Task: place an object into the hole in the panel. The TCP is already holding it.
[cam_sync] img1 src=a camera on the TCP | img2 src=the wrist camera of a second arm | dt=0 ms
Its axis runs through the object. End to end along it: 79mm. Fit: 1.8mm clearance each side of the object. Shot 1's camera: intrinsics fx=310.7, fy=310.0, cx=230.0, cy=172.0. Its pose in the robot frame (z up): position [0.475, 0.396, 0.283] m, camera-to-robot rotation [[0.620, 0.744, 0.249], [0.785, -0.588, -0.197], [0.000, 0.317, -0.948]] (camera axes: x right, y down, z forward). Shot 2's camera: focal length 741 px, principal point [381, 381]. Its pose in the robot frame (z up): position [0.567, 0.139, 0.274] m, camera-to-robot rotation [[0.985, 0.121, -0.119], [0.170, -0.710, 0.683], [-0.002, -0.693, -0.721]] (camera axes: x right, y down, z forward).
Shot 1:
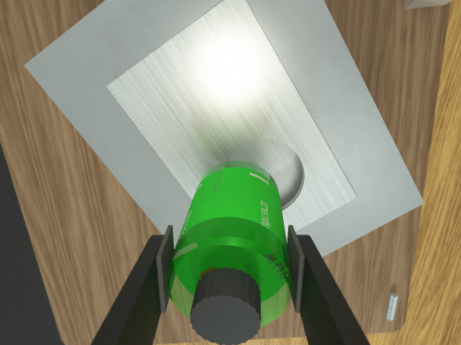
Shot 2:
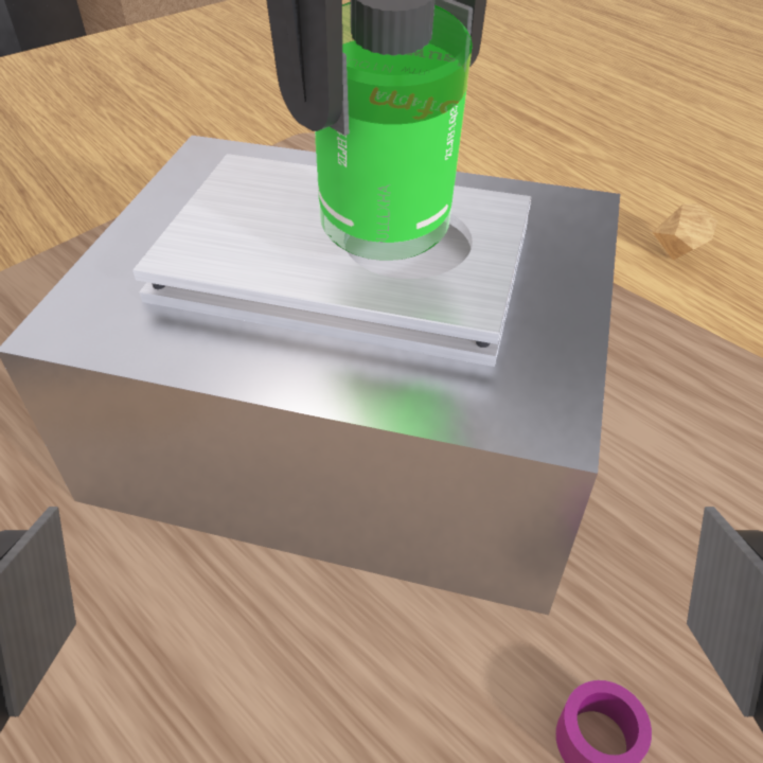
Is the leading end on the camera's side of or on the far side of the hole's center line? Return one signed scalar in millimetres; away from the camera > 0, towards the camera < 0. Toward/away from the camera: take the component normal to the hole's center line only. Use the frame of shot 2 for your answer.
-14.0

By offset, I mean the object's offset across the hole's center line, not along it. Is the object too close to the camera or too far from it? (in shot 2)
Too close

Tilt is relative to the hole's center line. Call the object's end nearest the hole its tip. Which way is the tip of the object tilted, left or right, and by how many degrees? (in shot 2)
Left, 2 degrees

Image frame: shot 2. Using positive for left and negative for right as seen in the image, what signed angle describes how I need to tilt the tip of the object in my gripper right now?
-2°

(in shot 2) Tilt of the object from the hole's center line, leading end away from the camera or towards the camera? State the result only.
Away

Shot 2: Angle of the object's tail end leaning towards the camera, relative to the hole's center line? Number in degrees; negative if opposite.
+8
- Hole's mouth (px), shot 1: [263, 178]
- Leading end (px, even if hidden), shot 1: [237, 197]
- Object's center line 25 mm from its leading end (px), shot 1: [235, 223]
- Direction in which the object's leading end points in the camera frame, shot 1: [0.07, -0.43, 0.90]
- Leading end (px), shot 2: [384, 218]
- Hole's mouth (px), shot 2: [408, 238]
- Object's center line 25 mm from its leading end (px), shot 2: [386, 159]
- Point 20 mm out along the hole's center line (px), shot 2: [409, 192]
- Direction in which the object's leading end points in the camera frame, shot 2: [-0.02, 0.59, 0.81]
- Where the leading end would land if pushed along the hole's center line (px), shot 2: [384, 260]
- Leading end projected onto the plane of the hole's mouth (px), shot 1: [237, 185]

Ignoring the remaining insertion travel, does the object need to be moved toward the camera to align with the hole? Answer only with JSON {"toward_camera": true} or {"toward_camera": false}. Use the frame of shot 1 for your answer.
{"toward_camera": true}
